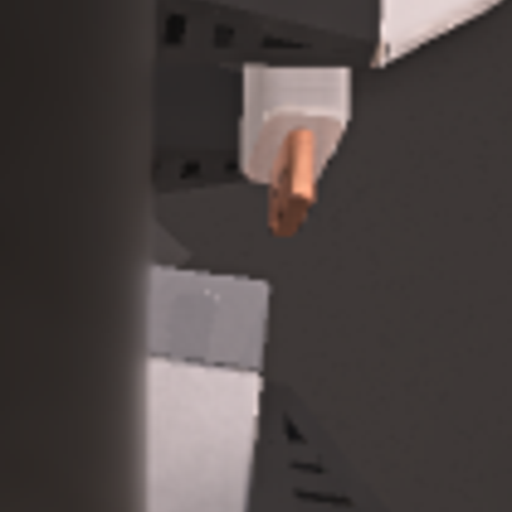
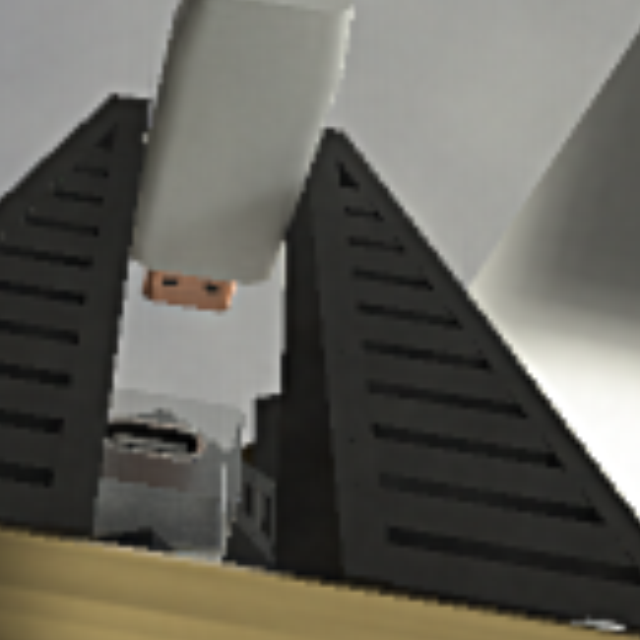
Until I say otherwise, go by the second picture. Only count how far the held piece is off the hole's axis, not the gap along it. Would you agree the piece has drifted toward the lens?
No
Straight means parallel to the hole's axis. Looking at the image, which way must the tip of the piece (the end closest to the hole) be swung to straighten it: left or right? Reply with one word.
right
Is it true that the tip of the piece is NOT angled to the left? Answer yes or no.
no
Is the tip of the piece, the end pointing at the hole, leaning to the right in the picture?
No
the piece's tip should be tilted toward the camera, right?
yes
